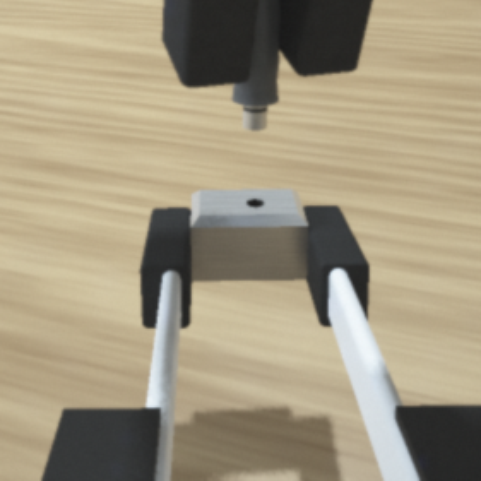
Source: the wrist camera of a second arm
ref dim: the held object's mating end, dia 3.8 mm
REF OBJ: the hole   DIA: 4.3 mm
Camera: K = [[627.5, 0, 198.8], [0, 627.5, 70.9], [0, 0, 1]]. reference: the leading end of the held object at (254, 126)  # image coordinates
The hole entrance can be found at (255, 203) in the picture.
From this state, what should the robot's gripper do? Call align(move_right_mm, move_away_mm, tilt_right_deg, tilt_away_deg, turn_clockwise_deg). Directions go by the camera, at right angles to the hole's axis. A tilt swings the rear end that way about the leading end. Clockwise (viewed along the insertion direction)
align(0.2, 40.7, 0, -2, 0)
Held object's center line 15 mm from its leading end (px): (256, 33)
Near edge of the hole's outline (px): (255, 207)
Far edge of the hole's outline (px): (255, 198)
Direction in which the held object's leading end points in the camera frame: [0.01, 0.97, 0.24]
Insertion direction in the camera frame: [0.02, 0.96, 0.28]
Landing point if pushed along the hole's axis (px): (253, 315)
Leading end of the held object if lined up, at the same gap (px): (256, 59)
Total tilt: 2°
